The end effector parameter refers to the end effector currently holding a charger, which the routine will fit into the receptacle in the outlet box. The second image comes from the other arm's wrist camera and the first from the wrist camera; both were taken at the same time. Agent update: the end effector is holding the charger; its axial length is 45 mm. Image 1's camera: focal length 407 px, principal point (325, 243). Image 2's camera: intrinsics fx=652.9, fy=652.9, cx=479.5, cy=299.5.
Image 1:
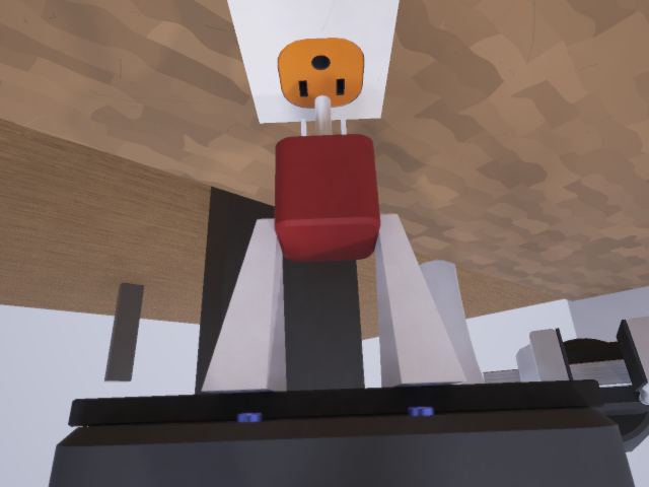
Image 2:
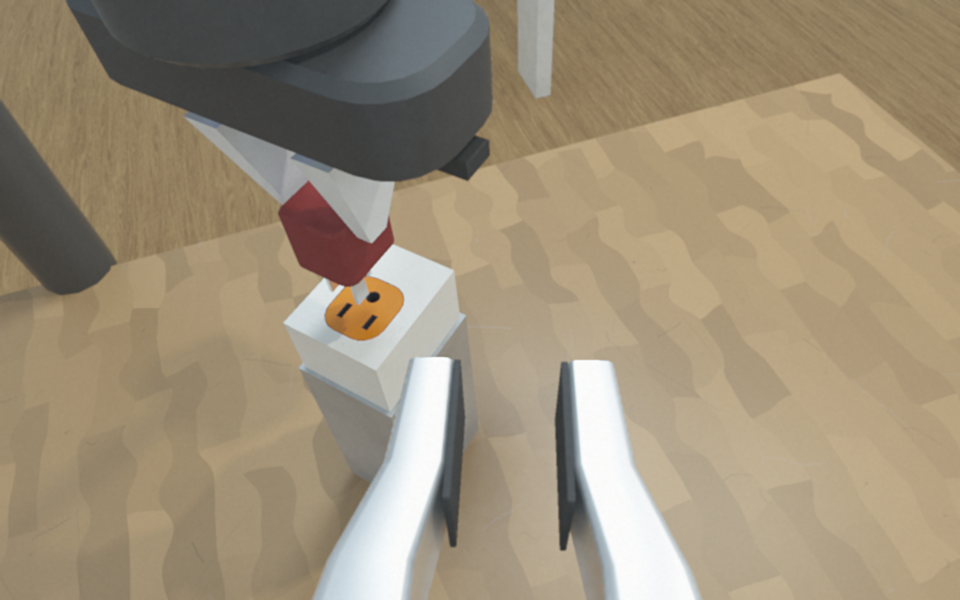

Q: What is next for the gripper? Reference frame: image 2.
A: It's lined up and straight, so guide it straight in.
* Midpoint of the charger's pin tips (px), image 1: (323, 112)
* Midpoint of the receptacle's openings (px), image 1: (321, 76)
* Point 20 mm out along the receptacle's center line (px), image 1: (323, 126)
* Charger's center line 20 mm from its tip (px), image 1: (325, 166)
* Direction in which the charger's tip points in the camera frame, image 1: [-0.03, -0.93, 0.37]
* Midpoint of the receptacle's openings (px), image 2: (364, 307)
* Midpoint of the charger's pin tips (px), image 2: (357, 283)
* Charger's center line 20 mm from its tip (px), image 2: (346, 249)
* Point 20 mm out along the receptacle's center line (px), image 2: (354, 275)
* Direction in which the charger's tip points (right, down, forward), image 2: [0.05, 0.61, 0.79]
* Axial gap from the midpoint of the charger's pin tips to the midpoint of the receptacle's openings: 15 mm
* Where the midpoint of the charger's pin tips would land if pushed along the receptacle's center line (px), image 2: (364, 307)
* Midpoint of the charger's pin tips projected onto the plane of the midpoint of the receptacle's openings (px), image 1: (321, 76)
